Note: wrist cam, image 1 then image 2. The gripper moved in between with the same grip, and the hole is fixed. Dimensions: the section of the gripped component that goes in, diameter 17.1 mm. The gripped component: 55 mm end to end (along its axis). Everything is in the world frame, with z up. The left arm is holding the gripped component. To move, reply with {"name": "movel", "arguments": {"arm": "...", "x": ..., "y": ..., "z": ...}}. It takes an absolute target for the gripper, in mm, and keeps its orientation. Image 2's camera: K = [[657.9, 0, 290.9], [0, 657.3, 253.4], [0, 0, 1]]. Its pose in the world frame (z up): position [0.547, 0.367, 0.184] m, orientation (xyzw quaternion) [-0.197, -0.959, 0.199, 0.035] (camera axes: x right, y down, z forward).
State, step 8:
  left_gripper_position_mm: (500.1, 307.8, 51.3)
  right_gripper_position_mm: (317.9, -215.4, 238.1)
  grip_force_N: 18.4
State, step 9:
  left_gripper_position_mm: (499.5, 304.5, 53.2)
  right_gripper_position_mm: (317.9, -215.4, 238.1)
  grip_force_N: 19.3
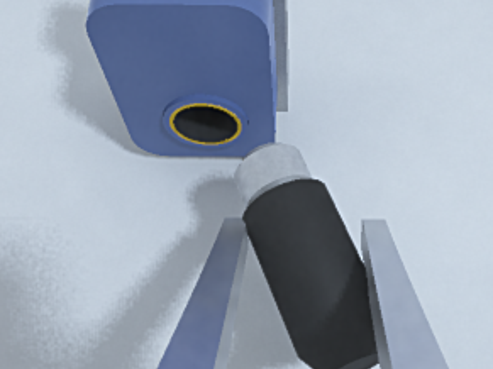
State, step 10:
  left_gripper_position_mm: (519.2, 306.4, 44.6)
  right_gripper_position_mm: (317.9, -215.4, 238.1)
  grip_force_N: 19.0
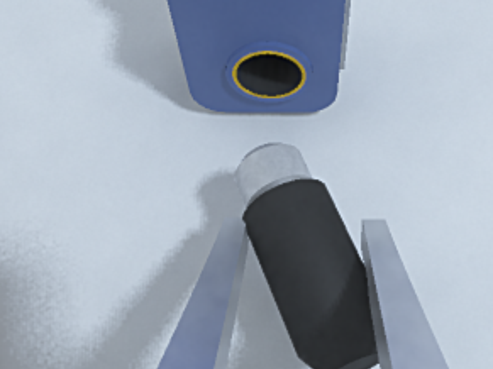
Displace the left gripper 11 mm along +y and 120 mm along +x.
{"name": "movel", "arguments": {"arm": "left", "x": 639.2, "y": 317.4, "z": 44.6}}
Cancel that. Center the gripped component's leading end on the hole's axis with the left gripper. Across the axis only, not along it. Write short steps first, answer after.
Now at (519.2, 306.4, 44.6)
Move by (-0.1, 0.1, -4.8)
x: 519.2 - 0.1 = 519.1
y: 306.4 + 0.1 = 306.5
z: 44.6 - 4.8 = 39.8
Final answer: {"name": "movel", "arguments": {"arm": "left", "x": 519.1, "y": 306.5, "z": 39.8}}
